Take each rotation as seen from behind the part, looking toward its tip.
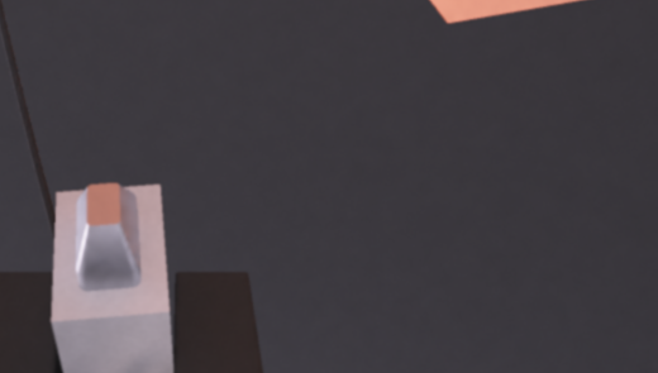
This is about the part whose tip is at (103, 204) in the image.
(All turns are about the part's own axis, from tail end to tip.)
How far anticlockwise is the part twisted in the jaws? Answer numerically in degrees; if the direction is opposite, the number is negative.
-5
